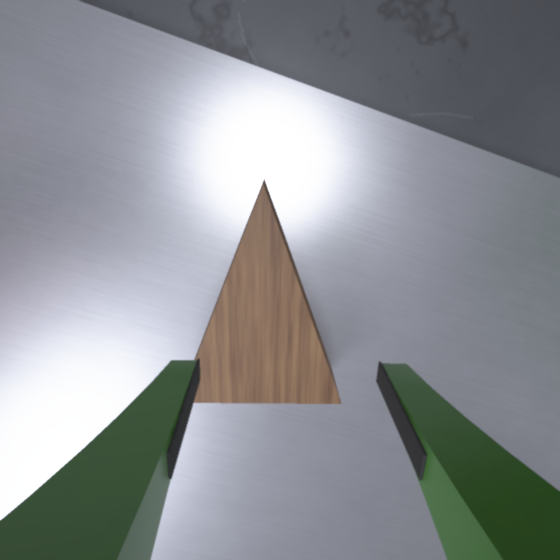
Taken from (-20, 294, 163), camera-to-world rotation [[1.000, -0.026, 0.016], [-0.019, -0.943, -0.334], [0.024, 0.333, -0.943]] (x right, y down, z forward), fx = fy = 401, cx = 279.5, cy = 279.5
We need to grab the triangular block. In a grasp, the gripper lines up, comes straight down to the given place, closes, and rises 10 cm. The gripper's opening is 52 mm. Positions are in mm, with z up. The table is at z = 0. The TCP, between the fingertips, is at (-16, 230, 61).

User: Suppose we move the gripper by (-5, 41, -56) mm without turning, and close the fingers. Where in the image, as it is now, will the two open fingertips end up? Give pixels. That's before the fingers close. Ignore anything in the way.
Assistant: (201, 198) and (334, 202)

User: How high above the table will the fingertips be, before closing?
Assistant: 5 mm

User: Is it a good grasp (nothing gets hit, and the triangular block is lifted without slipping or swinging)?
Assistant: Yes.

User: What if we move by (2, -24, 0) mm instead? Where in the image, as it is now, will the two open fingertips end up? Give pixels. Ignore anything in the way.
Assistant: (212, 435) and (377, 437)

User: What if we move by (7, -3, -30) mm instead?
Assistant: (233, 330) and (375, 333)

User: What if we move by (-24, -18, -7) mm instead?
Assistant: (135, 408) and (296, 410)

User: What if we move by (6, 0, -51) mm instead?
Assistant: (235, 301) and (360, 303)

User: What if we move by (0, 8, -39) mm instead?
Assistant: (215, 294) and (352, 297)

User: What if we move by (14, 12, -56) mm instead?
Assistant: (253, 268) and (377, 271)

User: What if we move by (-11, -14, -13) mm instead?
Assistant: (177, 386) and (333, 388)
